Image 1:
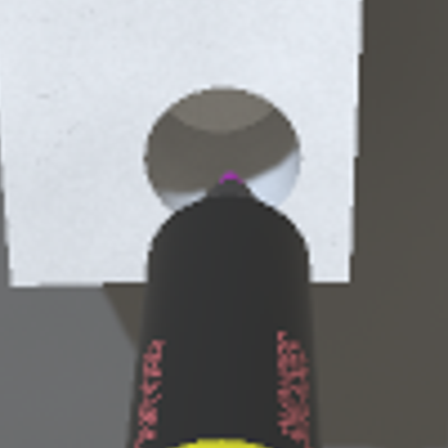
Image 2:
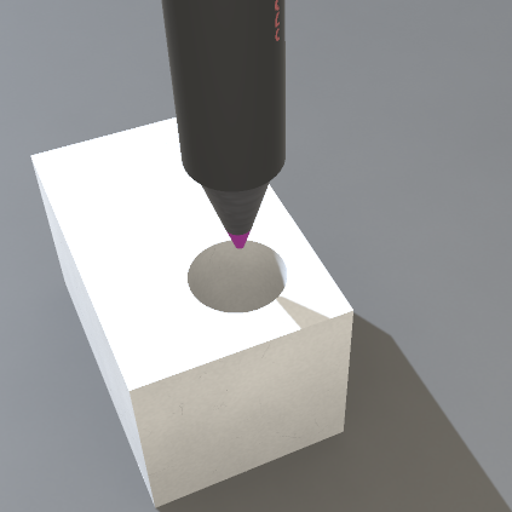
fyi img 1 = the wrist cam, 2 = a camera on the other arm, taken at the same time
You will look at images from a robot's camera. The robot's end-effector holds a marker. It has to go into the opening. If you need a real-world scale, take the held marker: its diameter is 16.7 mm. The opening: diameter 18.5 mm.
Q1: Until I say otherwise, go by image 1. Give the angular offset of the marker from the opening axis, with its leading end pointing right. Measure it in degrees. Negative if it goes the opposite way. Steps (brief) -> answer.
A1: Leading end at [230, 179]
50 mm back along its center line: [225, 414]
If it were straight, that would be at [239, 389]
The difference has a component of 15.7 px left
At about 11.41 px/mm, that's 15.7 / 11.41 = 1.4 mm
Its tail end leans asin(1.4 / 50) = 2° that way, so its leading end points right
Answer: 2

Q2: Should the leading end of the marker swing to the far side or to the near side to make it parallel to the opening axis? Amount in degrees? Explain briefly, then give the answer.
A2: Leading end at [230, 179]
50 mm back along its center line: [225, 414]
If it were straight, that would be at [239, 389]
The difference has a component of 24.6 px to the far side
At about 9.67 px/mm, that's 24.6 / 9.67 = 2.5 mm
Its tail end leans asin(2.5 / 50) = 3° that way, so its leading end points to the near side
Answer: 3° to the far side

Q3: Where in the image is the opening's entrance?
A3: [222, 159]

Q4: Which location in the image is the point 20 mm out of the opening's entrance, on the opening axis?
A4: [224, 224]

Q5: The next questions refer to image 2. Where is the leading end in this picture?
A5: [239, 245]

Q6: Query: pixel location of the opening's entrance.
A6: [237, 275]

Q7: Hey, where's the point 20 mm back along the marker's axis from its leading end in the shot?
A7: [234, 163]

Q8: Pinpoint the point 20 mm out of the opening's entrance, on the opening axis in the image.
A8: [232, 194]

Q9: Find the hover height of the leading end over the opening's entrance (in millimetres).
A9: 7.2

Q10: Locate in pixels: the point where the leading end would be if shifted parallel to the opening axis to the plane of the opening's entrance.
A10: [241, 272]

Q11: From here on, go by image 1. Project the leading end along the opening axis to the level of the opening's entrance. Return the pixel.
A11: [229, 157]

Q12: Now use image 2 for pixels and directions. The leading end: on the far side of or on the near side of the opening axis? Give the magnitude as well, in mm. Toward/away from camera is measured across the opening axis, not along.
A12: 0.5 mm to the far side
